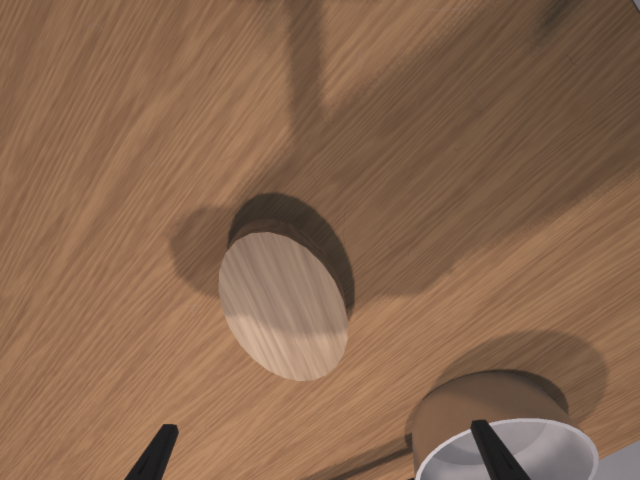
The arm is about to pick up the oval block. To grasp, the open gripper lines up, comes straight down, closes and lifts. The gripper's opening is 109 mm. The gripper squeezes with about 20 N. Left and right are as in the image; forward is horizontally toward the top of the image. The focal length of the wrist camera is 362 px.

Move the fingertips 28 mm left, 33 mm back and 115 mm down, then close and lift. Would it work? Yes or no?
Yes

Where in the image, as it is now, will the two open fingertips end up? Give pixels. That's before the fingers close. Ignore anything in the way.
(203, 308) and (359, 306)

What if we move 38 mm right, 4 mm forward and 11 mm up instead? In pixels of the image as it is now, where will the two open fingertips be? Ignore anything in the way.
(275, 449) and (595, 444)

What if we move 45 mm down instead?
(210, 342) and (435, 339)
